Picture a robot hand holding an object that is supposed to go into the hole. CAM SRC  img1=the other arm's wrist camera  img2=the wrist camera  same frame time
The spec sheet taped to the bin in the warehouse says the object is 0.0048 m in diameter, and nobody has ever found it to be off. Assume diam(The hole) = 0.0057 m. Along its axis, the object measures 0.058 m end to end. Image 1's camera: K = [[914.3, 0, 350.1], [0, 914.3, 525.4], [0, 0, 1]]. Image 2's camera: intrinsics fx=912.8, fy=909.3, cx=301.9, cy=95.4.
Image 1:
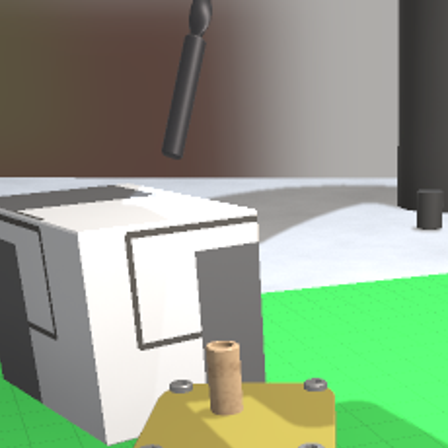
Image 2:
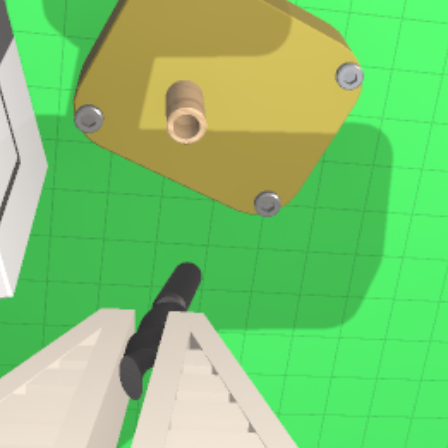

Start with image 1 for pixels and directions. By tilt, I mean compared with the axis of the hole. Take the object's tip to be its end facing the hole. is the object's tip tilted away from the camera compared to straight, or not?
no
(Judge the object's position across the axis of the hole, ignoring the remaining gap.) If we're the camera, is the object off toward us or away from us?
toward us
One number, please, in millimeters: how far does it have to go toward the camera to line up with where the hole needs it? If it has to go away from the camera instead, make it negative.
-2 mm
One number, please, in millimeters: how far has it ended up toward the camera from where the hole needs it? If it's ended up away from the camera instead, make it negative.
+2 mm
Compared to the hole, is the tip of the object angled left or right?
Left.
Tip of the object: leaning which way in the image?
Left
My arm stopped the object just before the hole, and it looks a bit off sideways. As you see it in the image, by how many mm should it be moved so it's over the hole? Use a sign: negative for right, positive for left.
-8 mm
